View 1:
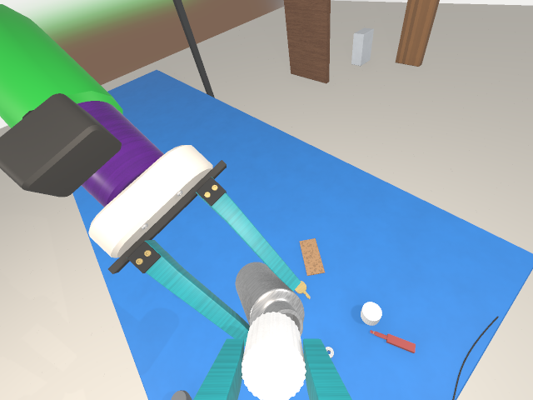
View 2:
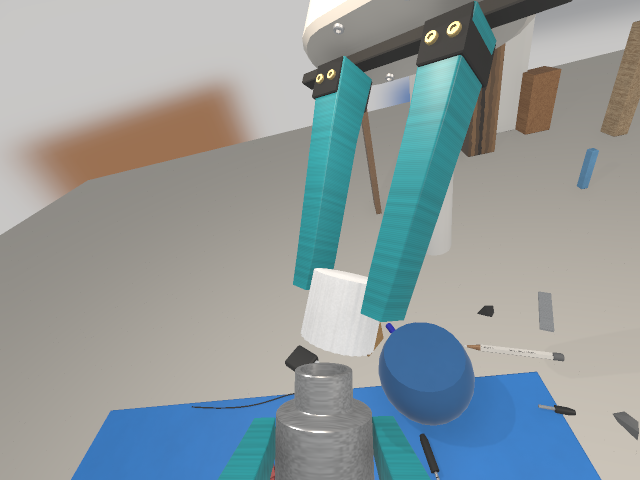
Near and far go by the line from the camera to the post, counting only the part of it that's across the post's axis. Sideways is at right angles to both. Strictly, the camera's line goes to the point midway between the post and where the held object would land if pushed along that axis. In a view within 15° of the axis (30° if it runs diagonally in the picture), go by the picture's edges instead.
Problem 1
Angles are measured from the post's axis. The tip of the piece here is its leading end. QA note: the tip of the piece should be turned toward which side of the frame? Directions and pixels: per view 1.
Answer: Left
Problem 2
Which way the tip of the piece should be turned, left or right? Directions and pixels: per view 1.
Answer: It should be turned to the left.
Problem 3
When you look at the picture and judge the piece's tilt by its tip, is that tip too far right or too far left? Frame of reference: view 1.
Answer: The tip is too far right.
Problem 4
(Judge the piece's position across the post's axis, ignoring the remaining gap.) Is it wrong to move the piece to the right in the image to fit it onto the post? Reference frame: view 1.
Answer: No
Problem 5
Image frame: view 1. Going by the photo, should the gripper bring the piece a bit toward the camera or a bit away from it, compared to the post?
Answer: A bit away from the camera, 9 mm.
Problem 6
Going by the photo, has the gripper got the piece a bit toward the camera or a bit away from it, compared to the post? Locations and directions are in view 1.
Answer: A bit toward the camera, 9 mm.
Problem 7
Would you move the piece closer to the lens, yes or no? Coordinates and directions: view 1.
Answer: No
